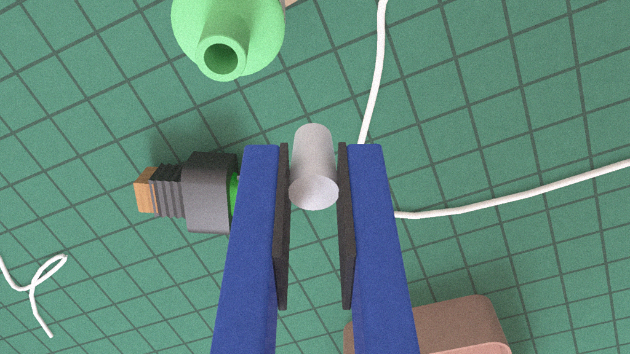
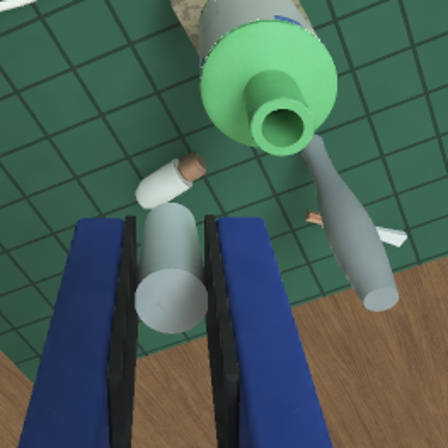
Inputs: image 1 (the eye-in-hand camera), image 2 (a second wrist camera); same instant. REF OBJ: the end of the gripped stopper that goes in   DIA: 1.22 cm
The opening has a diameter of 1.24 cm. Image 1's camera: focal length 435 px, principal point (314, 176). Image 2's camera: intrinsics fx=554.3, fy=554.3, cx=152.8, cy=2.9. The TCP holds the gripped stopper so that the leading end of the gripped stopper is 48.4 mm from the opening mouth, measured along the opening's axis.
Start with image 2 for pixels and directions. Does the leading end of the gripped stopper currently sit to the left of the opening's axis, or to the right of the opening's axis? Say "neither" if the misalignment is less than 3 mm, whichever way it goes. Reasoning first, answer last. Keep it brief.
Leading end at (170, 225), opening at (282, 128)
Gap along the axis ≈ 48.4 mm
Pushed straight in, it lands at (176, 121)
Its miss has a component of 104.5 px to the left
Scale that way ≈ 3.41 px/mm
Offset = 104.5 / 3.41 = 30.6 mm
Final answer: Left
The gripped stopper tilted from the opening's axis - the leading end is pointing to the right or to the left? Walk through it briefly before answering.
Leading end at (170, 225)
20 mm back along its center line: (171, 292)
If it were straight, that would be at (166, 296)
The difference has a component of 6.0 px to the right
At about 5.6 px/mm, that's 6.0 / 5.6 = 1.1 mm
Its tail end leans asin(1.1 / 20) = 3° that way, so its leading end points to the left
Final answer: Left
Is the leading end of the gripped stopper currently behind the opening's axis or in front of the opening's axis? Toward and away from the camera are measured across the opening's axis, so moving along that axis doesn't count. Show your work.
Image 2: leading end at (170, 225), opening at (282, 128)
Image 1: leading end at (313, 137), opening at (221, 59)
Let g be the gap along the axis, d the offset away from image 2's camera, and s the offset to the right in image 2
s ≈ -30.7 mm
In image 2 it looks 12.4 mm out along the axis: 0.47 g + 0.87 d + 0.17 s = 12.4
In image 1 it looks 14.1 mm out along the axis: 0.46 g - 0.78 d + 0.42 s = 14.1
Solving: g = 48.5 mm, d = -6.0 mm
Final answer: In front
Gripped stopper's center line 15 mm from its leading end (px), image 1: (313, 173)
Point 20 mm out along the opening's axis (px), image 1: (214, 86)
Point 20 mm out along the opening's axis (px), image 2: (295, 164)
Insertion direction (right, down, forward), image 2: [0.07, -0.25, 0.97]
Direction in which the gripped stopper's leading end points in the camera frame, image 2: [0.02, -0.20, 0.98]
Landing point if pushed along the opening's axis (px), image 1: (306, 61)
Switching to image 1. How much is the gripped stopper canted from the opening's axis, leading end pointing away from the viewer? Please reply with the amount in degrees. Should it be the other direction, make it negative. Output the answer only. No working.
-3
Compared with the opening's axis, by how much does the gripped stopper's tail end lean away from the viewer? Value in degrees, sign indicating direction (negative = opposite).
3
